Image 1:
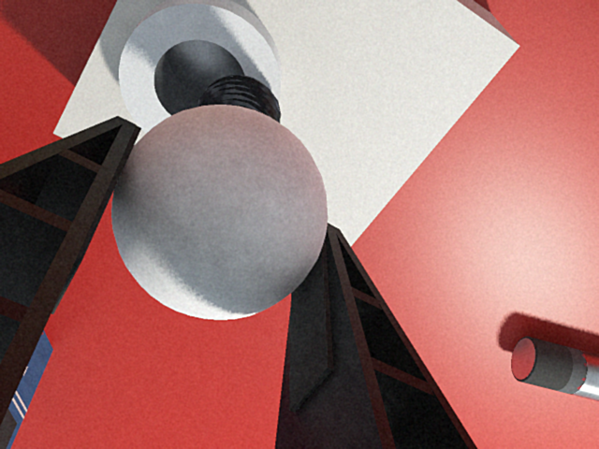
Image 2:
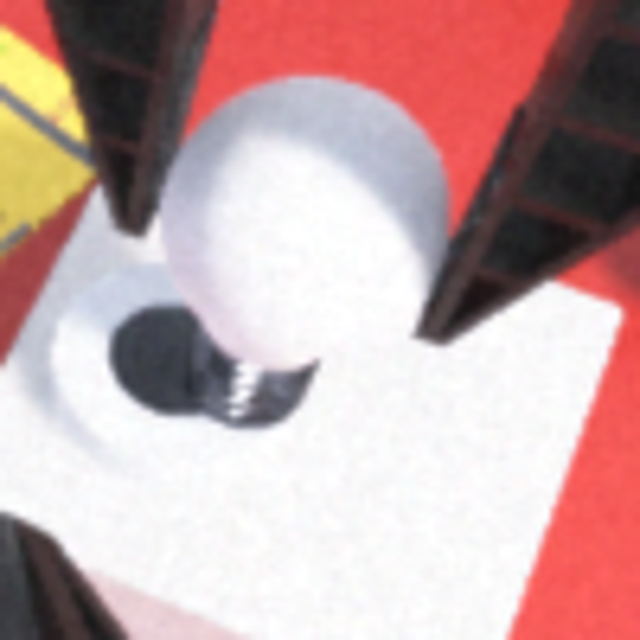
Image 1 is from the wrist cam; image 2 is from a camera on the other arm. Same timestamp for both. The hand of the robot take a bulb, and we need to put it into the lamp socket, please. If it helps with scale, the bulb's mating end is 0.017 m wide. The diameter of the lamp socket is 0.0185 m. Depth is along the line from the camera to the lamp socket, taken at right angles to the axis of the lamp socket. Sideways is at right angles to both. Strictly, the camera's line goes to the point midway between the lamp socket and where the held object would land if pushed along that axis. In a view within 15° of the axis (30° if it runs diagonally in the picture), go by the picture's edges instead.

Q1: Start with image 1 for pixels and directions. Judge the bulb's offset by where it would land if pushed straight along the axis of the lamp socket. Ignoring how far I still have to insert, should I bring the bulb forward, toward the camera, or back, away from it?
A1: I should bring it forward.

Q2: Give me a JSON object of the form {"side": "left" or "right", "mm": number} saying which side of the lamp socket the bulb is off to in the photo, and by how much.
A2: {"side": "right", "mm": 8.8}

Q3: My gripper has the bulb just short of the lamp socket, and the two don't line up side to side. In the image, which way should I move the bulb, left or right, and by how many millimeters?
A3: Left, 8.8 mm
